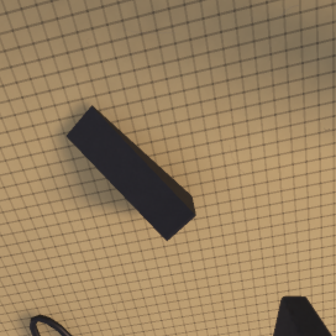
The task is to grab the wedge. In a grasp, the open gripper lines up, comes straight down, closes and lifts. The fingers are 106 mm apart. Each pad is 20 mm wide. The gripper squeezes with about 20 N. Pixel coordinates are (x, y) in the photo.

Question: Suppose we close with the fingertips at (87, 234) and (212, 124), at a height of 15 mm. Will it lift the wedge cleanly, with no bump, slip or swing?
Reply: Yes
